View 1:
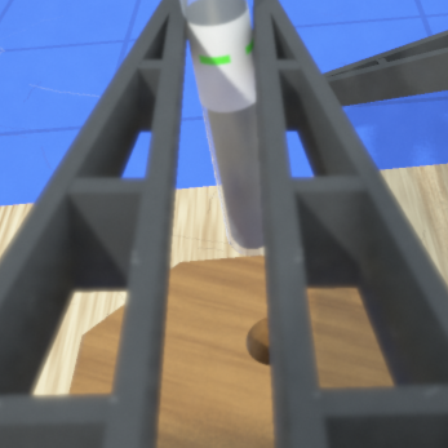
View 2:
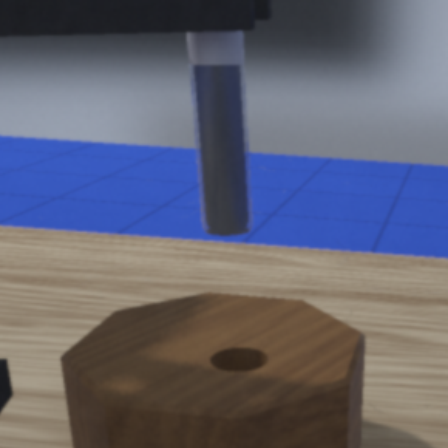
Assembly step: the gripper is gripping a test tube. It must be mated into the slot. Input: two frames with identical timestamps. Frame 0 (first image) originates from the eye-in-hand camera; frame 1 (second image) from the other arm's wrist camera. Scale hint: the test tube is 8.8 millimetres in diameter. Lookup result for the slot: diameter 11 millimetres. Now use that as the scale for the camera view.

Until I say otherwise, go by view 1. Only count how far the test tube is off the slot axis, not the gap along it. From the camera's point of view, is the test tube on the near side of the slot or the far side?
The near side.

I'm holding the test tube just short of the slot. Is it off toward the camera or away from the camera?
It's off toward the camera.

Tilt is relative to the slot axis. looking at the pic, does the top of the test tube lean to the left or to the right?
left

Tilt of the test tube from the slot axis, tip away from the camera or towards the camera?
away
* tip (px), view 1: [255, 237]
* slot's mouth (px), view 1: [277, 339]
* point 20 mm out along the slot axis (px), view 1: [267, 249]
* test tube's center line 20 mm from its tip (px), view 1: [237, 136]
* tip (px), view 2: [228, 230]
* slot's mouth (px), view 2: [239, 359]
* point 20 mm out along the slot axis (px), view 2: [236, 257]
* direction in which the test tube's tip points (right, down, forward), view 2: [-0.01, 0.93, 0.38]
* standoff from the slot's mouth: 24.4 mm
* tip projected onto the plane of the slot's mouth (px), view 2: [232, 355]
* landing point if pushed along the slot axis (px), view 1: [269, 348]

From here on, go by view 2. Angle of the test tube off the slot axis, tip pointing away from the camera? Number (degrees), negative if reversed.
-3

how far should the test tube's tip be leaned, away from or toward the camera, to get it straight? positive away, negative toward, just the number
+3°

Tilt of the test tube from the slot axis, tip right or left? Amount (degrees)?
2° right
